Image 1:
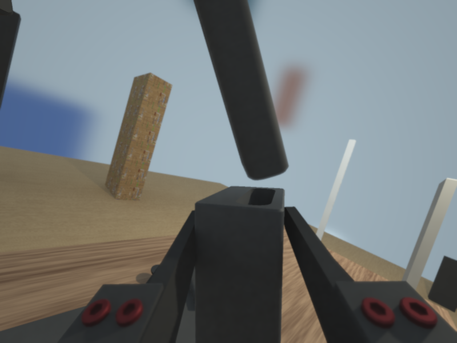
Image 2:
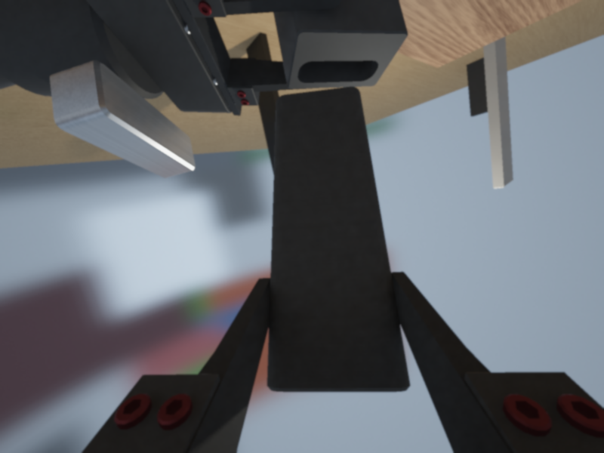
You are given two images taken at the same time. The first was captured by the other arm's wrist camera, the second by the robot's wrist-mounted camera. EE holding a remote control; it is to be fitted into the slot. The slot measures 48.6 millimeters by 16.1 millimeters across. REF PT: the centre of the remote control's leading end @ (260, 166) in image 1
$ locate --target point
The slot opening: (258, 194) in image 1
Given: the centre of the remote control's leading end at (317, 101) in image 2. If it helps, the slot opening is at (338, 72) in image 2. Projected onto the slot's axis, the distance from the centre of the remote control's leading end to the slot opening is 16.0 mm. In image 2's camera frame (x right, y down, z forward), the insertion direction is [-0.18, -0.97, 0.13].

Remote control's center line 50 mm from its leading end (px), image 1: (228, 51)
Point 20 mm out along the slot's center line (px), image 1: (259, 158)
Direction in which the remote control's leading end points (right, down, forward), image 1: [0.29, 0.94, 0.18]
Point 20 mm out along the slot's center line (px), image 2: (345, 103)
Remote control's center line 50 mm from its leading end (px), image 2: (322, 172)
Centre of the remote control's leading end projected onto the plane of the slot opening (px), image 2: (312, 76)
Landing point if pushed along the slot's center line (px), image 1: (259, 200)
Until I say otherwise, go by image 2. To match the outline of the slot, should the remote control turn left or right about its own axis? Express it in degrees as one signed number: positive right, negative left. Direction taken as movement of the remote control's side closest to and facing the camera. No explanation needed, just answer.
16
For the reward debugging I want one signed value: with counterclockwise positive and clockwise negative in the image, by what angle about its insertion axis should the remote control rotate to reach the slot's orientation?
-16°
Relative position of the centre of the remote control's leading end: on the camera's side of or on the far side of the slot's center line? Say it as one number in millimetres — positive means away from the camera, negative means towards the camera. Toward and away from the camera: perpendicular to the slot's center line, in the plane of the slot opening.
-4.1
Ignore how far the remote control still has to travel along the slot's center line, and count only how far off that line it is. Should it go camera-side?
No.
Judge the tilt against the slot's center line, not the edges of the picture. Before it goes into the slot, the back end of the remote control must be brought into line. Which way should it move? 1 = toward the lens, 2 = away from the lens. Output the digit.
2
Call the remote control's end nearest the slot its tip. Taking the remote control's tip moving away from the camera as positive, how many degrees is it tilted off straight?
18°
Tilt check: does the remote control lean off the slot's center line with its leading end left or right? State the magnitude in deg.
Right, 5°
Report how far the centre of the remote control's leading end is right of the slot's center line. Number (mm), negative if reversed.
-14.9
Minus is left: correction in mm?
14.9 mm
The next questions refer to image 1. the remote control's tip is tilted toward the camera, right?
no
